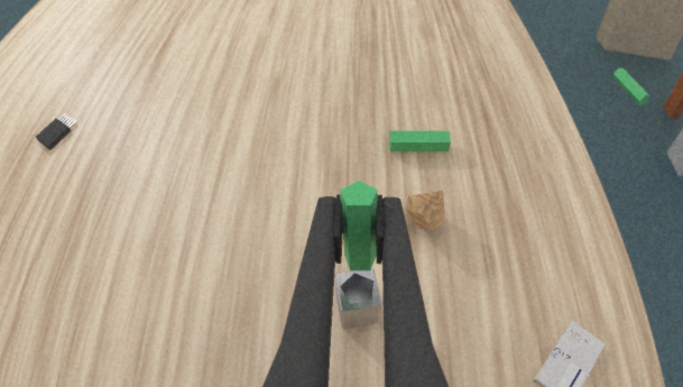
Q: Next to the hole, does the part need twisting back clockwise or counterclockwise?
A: counterclockwise
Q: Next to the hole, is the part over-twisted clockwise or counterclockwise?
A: clockwise
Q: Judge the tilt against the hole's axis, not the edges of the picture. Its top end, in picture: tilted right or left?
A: left
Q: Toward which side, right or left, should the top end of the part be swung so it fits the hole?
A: right
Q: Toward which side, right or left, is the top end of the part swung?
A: left
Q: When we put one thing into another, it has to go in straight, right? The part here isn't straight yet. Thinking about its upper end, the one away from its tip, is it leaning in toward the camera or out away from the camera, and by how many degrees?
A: Out away from the camera, 10 degrees.
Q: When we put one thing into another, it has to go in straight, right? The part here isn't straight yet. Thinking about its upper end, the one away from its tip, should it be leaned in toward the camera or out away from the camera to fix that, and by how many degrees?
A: In toward the camera, 10 degrees.
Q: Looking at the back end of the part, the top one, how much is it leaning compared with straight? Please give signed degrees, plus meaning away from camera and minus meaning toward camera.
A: +10°
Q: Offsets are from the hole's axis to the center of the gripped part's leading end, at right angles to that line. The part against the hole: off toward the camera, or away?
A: away
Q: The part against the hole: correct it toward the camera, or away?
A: toward the camera
